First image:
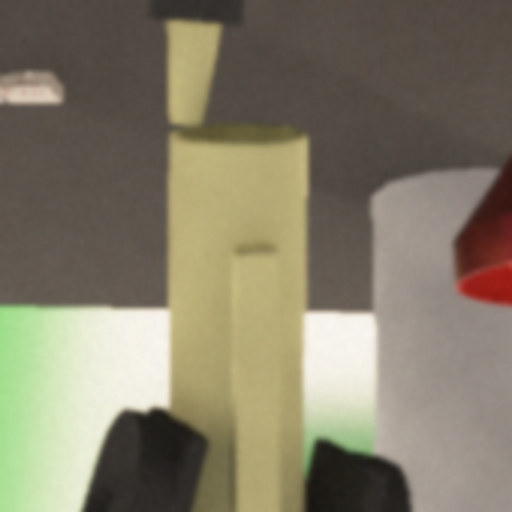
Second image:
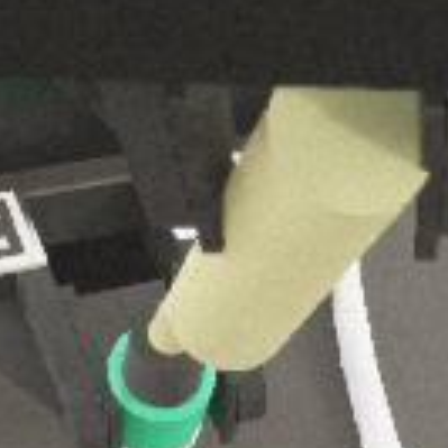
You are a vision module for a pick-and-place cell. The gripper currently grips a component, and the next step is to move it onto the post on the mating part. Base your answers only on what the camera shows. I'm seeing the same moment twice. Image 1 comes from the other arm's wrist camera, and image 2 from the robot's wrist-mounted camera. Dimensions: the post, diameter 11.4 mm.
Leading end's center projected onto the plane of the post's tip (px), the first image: [239, 125]
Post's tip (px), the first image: [185, 122]
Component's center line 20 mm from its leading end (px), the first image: [237, 314]
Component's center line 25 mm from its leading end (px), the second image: [277, 242]
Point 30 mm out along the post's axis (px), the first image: [160, 406]
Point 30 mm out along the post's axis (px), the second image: [199, 204]
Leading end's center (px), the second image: [229, 312]
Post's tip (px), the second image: [177, 305]
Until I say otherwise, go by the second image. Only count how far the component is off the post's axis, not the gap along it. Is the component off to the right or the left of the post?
It's off to the right.
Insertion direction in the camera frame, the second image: [-0.27, 0.25, 0.93]
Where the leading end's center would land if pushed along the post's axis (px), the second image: [228, 314]
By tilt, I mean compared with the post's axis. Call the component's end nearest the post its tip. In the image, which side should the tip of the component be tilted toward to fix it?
Right
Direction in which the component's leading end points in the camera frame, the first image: [0.01, -1.00, -0.04]
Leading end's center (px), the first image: [238, 132]
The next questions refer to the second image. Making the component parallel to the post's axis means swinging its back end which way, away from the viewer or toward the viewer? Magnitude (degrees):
Away, 1°
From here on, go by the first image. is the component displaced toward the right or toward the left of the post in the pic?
toward the right
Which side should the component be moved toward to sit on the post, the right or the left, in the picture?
left
